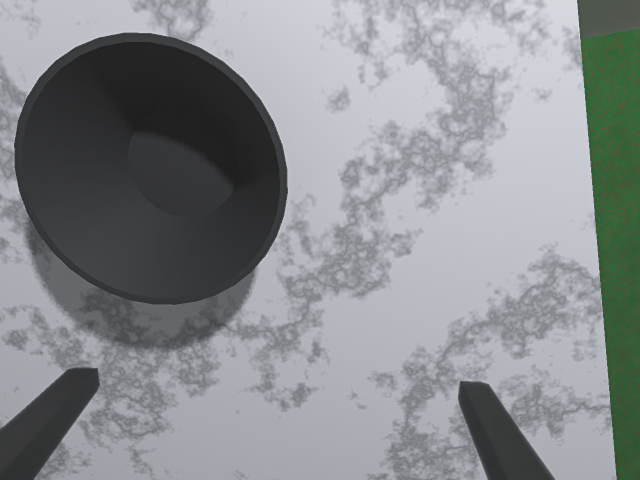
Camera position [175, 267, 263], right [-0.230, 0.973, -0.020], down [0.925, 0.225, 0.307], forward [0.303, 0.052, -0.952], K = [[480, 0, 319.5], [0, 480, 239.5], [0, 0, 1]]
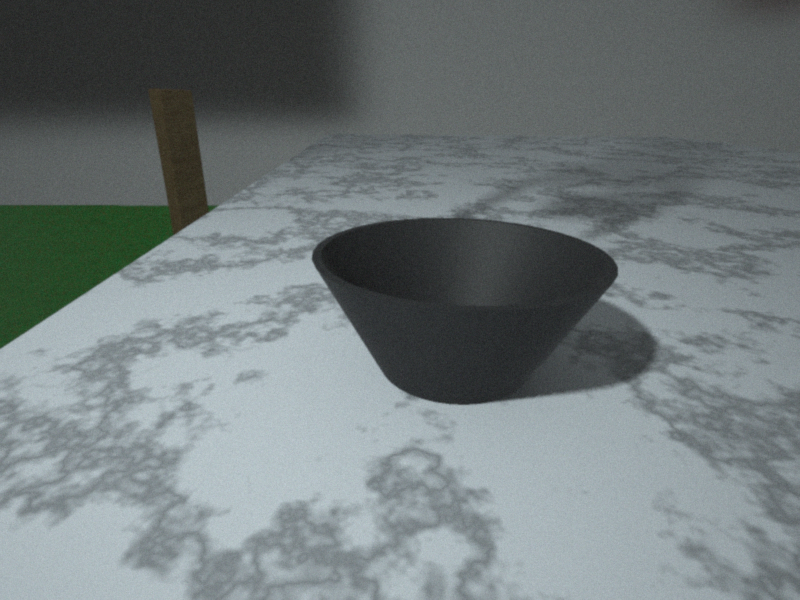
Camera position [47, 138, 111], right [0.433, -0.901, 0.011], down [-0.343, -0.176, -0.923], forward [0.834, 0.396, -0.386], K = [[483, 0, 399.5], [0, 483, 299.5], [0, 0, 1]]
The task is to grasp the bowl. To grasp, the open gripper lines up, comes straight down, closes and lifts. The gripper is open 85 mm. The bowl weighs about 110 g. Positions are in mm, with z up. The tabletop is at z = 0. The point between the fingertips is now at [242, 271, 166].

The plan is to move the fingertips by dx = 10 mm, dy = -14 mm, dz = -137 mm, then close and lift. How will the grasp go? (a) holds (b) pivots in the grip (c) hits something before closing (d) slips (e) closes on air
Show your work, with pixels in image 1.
Open fingertips: [191, 233] and [357, 238]
Their height above the table: 29 mm
Way in: clear.
The fingers overlap it by 24 mm from their tips.
Width at the pads: 22 mm
Once gripped, the pads press on it about 20° from head-on.
Weight: about 110 g
Center of mass: [172, 169], 53 mm horizontally from the middle of where it's gripped
That's more twist than the pads can resist.
Answer: b

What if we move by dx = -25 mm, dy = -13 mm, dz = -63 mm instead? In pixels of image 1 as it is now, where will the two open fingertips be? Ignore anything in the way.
[152, 201] and [399, 209]

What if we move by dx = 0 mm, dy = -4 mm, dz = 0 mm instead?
[81, 372] and [442, 385]

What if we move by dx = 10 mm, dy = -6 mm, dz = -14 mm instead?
[98, 375] and [413, 386]
